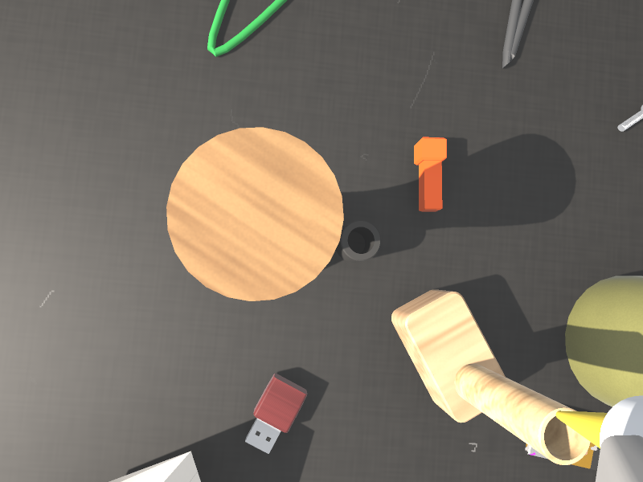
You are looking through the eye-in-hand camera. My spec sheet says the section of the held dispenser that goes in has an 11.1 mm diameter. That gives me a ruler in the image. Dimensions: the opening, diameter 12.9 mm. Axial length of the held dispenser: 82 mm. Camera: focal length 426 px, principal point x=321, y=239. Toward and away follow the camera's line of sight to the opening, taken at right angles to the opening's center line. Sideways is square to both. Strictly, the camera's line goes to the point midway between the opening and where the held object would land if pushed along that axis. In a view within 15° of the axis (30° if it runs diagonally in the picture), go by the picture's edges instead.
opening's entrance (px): x=565, y=436
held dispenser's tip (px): x=560, y=415
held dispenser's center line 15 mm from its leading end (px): x=592, y=426
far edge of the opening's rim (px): x=584, y=447
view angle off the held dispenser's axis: 26°
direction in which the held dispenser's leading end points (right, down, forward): [0.05, 0.23, 0.97]
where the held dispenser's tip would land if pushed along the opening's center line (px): x=539, y=404
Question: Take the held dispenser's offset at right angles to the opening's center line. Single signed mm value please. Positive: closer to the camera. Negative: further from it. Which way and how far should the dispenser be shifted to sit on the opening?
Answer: -10.9
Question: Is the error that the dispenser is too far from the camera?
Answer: No
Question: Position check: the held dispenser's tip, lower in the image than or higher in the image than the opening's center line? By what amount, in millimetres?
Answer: 4.4 mm higher
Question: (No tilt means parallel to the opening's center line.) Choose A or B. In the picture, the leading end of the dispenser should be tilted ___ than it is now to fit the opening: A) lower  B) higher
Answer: B
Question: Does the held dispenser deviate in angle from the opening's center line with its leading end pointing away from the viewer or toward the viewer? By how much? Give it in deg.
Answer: 11° away
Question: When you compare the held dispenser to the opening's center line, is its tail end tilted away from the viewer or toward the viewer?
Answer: toward
